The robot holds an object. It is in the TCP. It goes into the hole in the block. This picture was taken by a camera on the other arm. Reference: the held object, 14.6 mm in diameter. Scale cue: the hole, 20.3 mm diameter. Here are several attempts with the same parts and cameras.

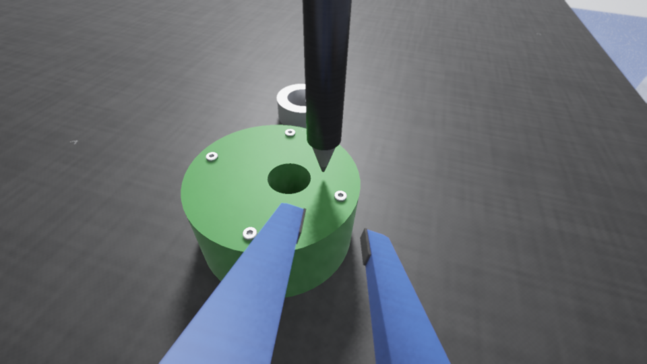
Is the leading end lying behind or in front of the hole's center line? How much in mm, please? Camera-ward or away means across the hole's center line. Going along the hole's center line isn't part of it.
1.3 mm behind

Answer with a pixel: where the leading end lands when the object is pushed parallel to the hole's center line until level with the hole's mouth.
x=322, y=176

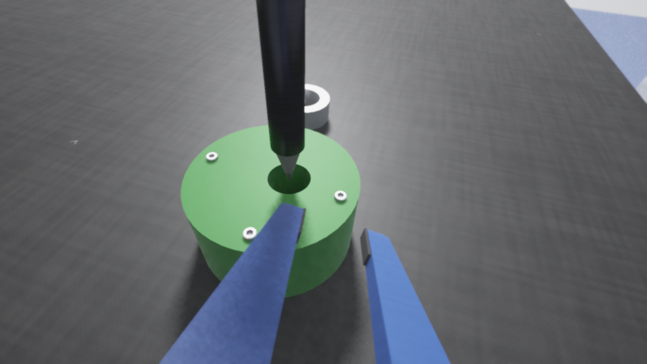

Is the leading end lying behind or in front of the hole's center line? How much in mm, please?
0.0 mm

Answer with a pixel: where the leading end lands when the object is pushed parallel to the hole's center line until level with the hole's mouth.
x=289, y=177

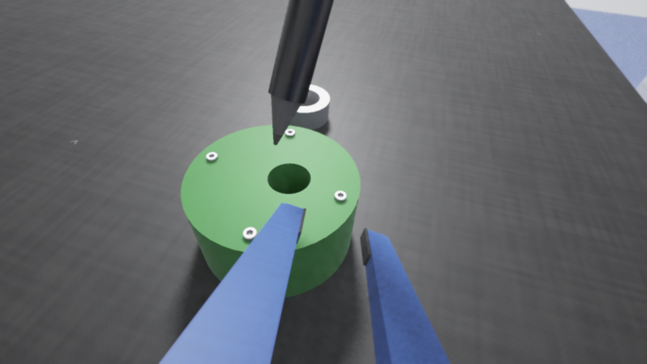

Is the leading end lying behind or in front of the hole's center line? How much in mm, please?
4.0 mm in front

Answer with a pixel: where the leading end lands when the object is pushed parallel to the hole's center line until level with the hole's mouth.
x=278, y=184

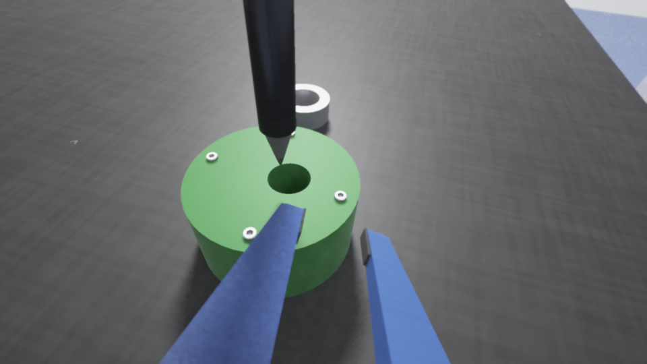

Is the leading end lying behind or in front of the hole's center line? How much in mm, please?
2.9 mm in front

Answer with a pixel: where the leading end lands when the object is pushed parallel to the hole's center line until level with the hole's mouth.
x=281, y=182

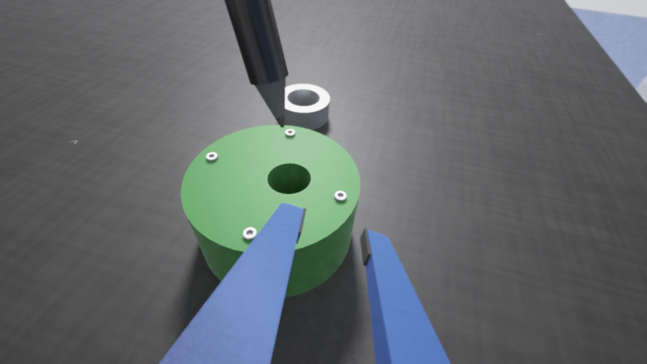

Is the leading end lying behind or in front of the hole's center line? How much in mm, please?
0.9 mm behind

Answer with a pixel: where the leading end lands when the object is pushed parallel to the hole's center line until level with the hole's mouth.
x=285, y=176

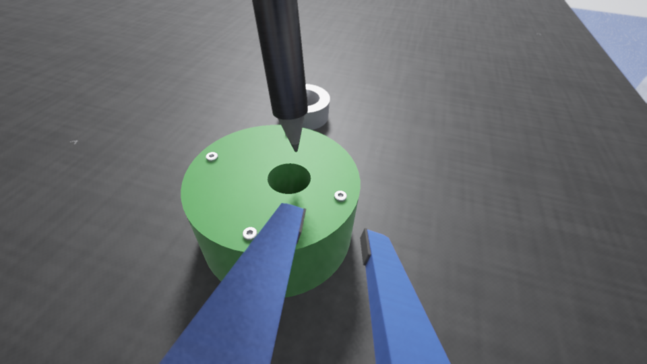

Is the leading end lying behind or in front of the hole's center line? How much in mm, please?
3.0 mm behind

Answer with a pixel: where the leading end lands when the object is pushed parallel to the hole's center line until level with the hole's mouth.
x=296, y=173

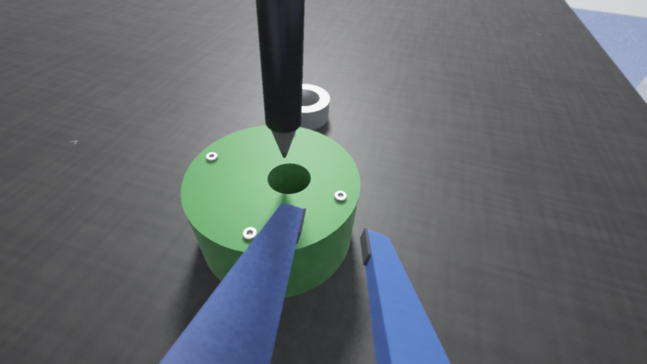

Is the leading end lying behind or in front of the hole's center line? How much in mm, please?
3.2 mm behind

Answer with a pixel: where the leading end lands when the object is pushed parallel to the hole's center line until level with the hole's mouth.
x=285, y=173

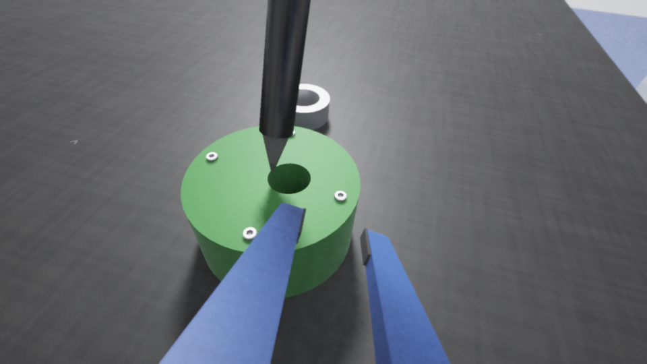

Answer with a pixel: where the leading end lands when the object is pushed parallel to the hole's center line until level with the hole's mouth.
x=273, y=177
